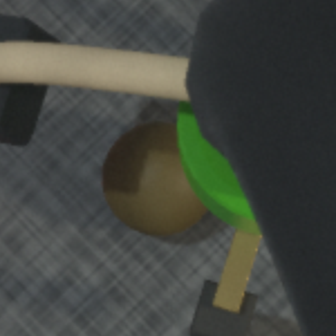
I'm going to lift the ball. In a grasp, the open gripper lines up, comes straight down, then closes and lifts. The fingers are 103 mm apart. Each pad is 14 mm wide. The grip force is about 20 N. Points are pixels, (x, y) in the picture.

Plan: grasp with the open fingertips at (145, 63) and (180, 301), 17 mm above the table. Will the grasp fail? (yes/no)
no
